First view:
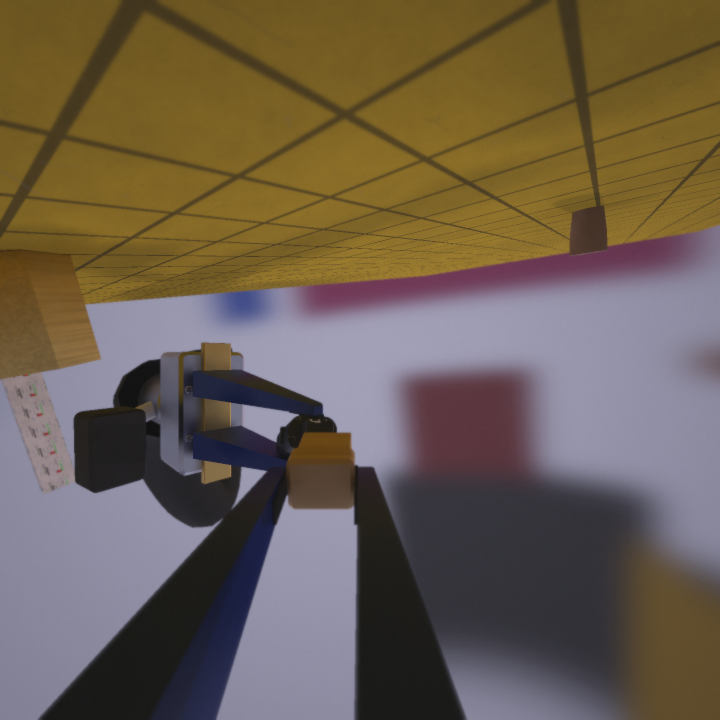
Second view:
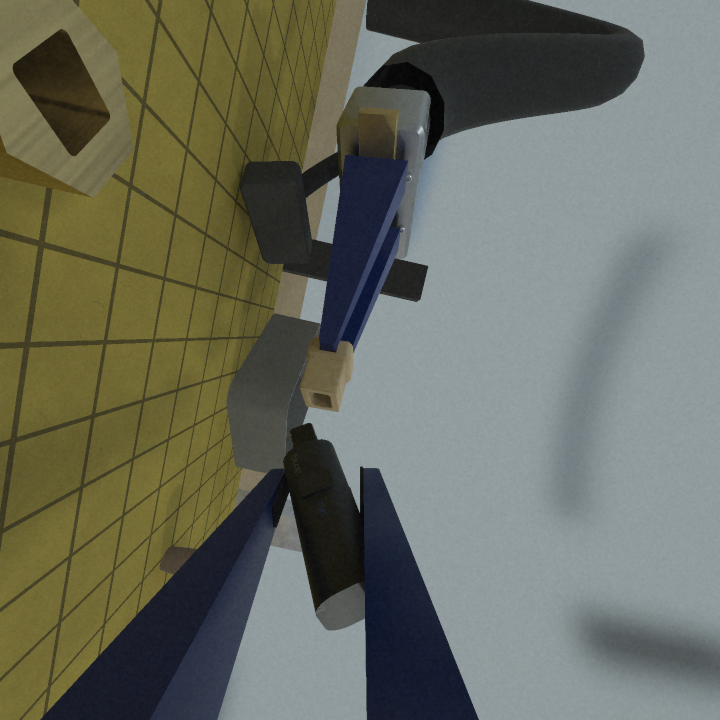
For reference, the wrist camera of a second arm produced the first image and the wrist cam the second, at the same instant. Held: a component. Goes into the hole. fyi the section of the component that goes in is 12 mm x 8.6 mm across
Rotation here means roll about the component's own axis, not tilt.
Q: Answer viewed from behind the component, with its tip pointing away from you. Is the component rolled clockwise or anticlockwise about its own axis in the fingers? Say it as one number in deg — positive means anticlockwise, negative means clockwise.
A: 7.6

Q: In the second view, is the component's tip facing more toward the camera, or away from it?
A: Away
